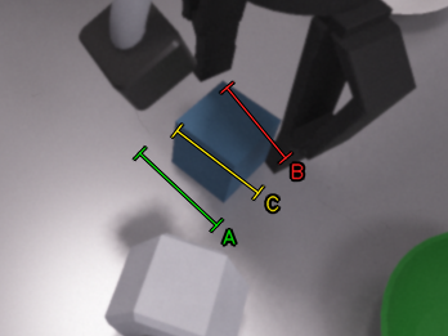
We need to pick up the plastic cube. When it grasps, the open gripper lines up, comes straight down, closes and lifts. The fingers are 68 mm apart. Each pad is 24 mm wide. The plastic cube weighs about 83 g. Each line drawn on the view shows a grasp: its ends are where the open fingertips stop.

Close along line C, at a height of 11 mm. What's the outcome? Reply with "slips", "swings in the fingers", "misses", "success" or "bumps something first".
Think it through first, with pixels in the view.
Open fingertips: (177, 130) and (258, 192)
Way in: clear.
The fingers overlap it by 34 mm from their tips.
Width at the pads: 44 mm
Once gripped, the pads press on it head-on.
Weight: about 83 g
Center of mass: (223, 142), 7 mm horizontally from the middle of where it's gripped
The pads can hold that.
Answer: success
